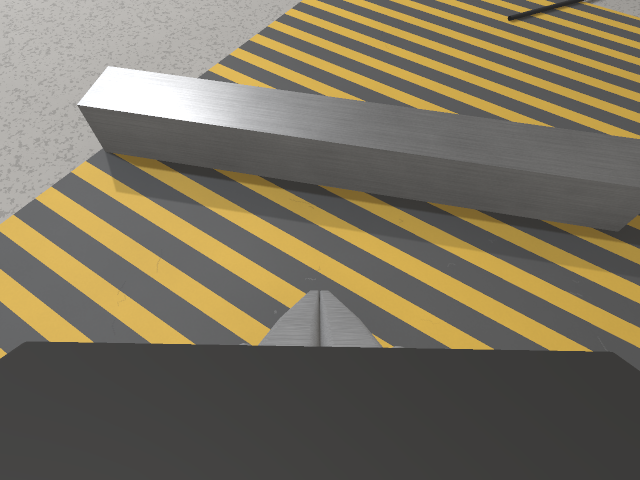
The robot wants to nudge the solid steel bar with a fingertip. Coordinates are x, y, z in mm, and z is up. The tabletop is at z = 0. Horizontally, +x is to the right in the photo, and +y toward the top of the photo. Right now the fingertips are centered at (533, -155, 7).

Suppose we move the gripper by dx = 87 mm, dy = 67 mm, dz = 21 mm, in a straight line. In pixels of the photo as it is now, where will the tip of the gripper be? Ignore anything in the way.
(533, 137)

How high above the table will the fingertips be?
28 mm

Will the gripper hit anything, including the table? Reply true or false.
true
